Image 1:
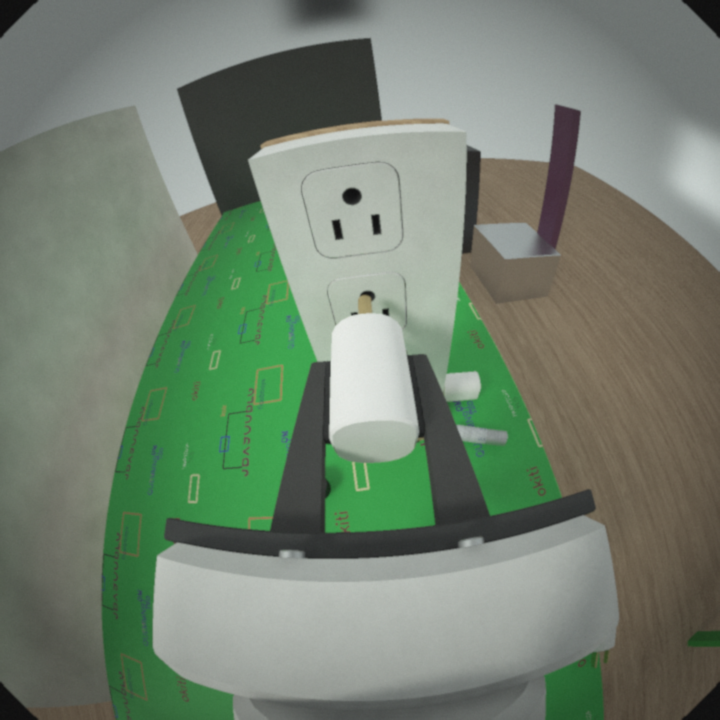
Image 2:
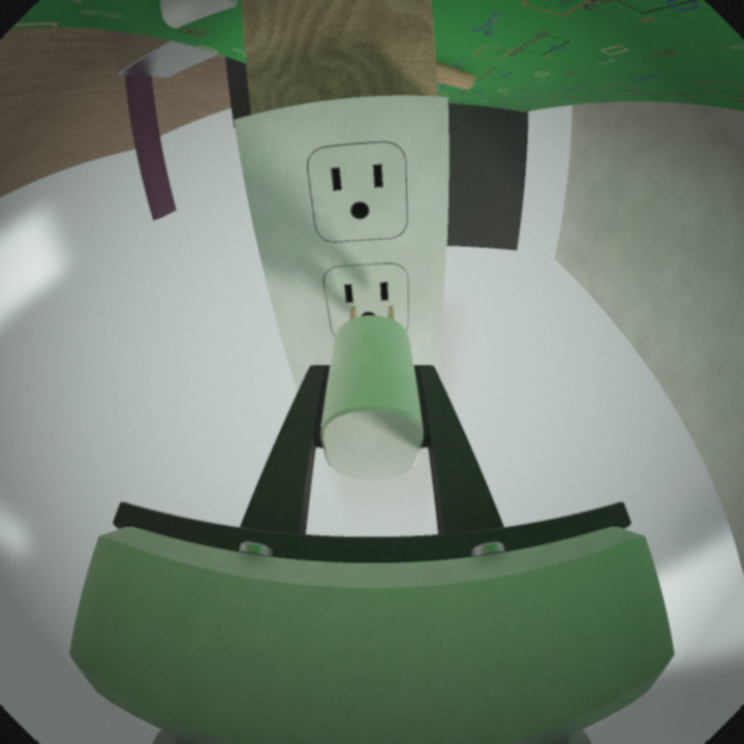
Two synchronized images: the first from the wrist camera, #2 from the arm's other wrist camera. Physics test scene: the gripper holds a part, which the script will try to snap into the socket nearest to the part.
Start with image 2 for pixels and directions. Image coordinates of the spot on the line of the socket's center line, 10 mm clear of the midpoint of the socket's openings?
(367, 319)
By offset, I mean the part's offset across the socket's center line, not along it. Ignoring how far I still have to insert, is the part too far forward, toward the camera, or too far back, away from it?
It's too far back.
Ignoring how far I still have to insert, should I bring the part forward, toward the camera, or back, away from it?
I should bring it forward.
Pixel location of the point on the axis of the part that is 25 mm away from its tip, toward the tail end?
(371, 372)
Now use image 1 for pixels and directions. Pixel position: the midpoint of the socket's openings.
(369, 307)
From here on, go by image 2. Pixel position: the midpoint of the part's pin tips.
(371, 325)
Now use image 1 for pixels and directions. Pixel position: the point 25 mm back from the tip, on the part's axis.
(369, 364)
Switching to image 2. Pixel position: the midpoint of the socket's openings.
(367, 304)
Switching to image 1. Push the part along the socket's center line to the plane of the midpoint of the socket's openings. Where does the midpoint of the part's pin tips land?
(364, 299)
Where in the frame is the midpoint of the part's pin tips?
(365, 311)
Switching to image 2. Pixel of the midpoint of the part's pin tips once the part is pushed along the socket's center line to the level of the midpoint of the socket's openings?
(371, 315)
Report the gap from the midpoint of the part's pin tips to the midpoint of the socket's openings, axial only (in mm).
7
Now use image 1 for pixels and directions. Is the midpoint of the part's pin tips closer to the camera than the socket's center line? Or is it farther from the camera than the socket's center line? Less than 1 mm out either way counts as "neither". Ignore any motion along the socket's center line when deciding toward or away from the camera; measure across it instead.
Closer
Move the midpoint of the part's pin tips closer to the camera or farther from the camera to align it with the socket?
Farther
